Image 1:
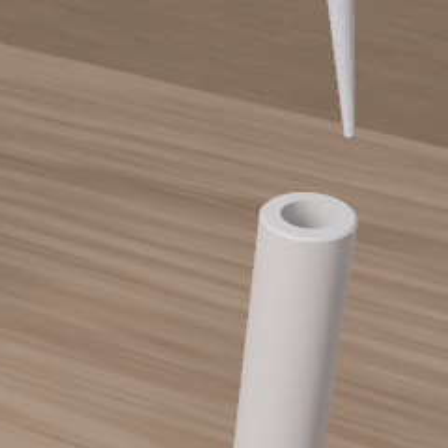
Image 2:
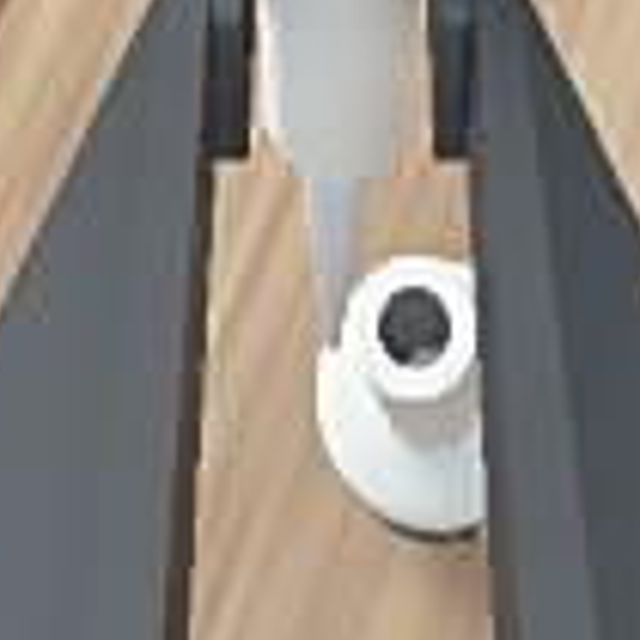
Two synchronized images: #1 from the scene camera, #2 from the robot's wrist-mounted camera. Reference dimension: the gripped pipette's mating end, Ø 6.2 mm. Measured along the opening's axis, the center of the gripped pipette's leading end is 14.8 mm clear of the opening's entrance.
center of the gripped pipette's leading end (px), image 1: (349, 134)
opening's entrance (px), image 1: (308, 214)
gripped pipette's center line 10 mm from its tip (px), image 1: (344, 54)
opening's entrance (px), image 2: (414, 327)
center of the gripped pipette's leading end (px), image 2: (334, 344)
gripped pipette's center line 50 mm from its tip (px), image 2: (338, 105)
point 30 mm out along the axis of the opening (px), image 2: (400, 278)
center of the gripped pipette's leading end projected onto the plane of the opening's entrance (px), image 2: (345, 364)
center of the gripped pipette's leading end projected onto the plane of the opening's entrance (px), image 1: (334, 242)
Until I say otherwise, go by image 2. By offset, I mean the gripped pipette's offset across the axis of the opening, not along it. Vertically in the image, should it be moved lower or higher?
Higher
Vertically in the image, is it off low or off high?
Low
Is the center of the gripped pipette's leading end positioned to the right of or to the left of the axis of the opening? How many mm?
left, 6.5 mm
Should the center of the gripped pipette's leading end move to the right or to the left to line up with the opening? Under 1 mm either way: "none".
right
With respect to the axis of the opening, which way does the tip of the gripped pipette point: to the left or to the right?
left
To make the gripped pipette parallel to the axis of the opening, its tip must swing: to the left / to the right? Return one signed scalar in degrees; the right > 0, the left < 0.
4
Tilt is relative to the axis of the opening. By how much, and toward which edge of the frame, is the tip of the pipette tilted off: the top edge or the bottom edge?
10° toward the bottom edge
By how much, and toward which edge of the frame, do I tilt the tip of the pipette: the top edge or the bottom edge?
10° toward the top edge
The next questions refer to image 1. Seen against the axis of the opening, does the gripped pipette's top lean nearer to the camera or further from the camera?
further
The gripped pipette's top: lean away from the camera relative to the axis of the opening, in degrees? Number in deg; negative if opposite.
4
